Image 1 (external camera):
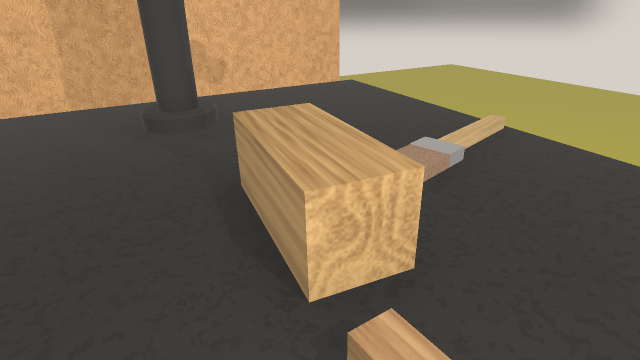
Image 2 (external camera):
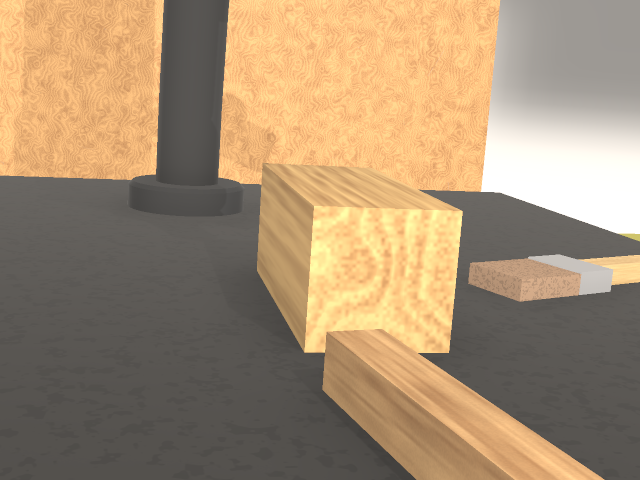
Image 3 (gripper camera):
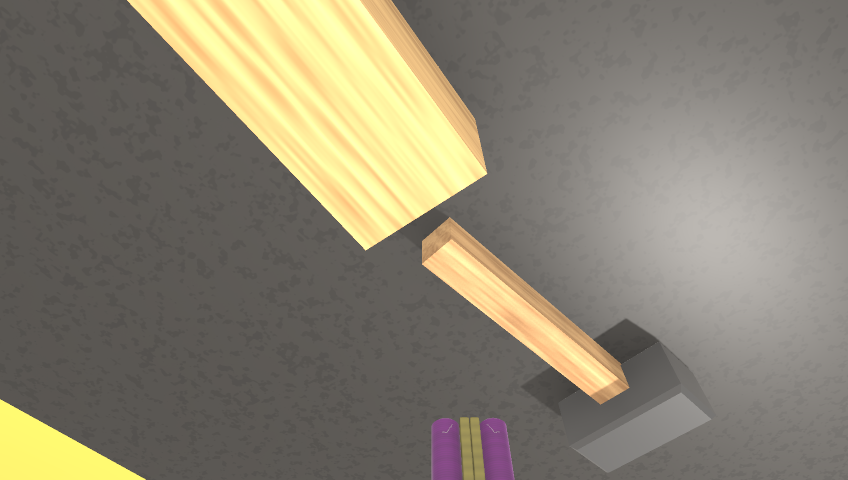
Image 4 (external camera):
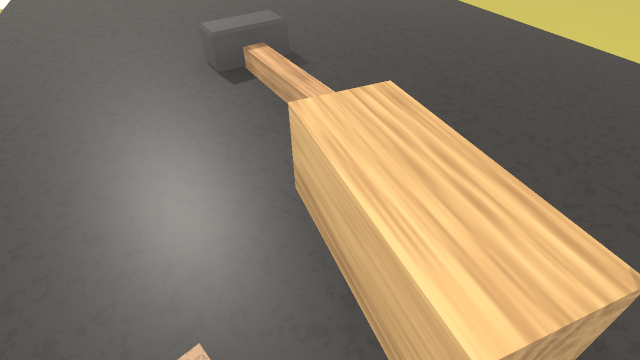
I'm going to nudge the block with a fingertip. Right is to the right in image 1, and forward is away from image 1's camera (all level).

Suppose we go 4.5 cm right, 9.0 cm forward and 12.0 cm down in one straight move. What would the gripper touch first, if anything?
Nothing
